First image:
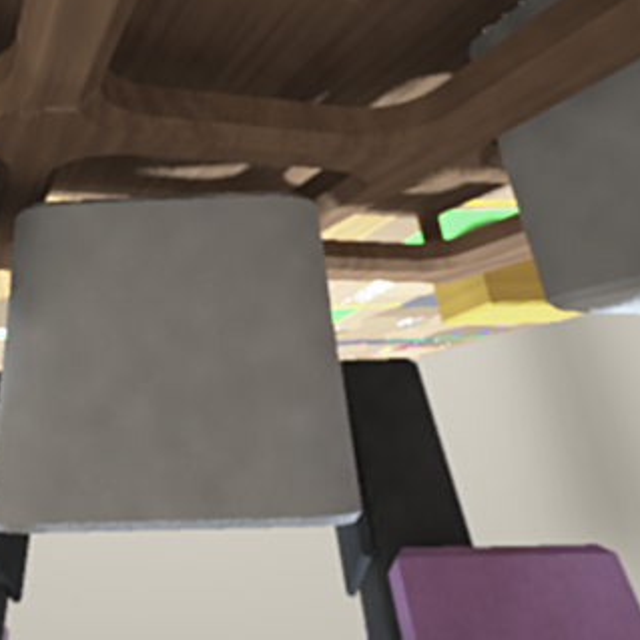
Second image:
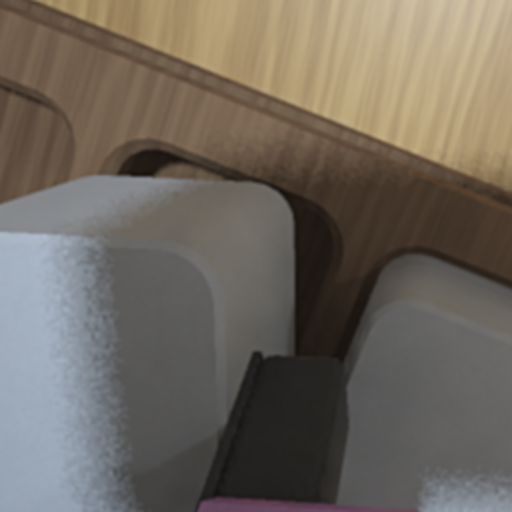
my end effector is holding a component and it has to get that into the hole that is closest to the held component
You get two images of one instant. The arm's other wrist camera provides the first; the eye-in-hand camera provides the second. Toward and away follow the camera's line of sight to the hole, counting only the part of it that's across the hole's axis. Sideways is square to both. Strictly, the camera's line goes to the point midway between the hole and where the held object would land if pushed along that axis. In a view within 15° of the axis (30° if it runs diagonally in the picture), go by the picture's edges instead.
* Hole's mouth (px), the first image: (172, 223)
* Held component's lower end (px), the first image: (172, 244)
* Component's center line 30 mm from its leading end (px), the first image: (179, 482)
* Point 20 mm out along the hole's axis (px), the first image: (178, 368)
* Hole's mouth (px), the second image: (188, 311)
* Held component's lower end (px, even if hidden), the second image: (181, 320)
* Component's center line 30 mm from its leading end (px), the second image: (73, 427)
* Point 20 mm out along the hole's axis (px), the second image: (127, 370)
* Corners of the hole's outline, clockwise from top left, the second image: (122, 137), (344, 225), (248, 470), (44, 391)
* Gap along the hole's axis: 3.2 mm
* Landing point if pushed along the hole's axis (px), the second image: (189, 312)
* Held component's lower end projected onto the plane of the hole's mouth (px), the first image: (171, 223)

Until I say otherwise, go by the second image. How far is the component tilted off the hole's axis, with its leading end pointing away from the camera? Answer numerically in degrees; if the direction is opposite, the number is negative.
0

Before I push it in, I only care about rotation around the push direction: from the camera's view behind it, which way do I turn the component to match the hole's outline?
Clockwise

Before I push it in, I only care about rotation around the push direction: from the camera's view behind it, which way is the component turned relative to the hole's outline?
Counterclockwise
